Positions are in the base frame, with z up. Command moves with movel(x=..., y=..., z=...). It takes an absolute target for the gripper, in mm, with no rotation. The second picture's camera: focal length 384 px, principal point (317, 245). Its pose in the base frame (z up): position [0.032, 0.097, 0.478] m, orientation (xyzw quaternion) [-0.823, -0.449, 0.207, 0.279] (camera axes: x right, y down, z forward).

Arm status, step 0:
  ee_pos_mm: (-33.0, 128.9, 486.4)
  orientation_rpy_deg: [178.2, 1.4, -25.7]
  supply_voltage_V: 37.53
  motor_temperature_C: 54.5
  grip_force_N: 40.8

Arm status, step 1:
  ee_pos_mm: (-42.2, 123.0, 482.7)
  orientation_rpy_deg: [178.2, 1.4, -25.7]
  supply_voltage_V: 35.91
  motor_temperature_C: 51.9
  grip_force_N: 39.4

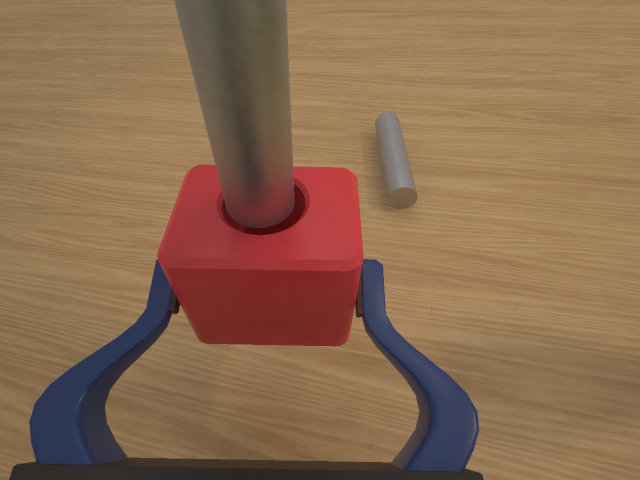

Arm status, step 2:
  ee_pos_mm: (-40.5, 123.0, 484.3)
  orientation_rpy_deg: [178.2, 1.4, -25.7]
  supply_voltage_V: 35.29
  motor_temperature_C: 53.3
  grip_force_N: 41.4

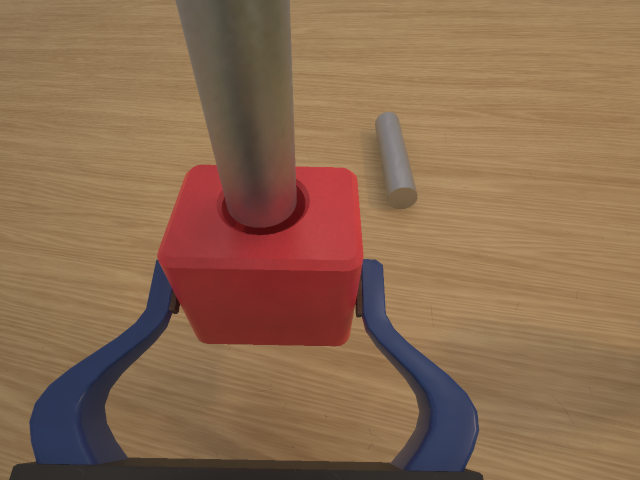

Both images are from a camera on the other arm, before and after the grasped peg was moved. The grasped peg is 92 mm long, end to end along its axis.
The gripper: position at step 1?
(-42.2, 123.0, 482.7)

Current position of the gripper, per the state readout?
(-40.5, 123.0, 484.3)

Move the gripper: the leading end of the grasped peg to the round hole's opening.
movel(x=-42.9, y=124.1, z=482.0)
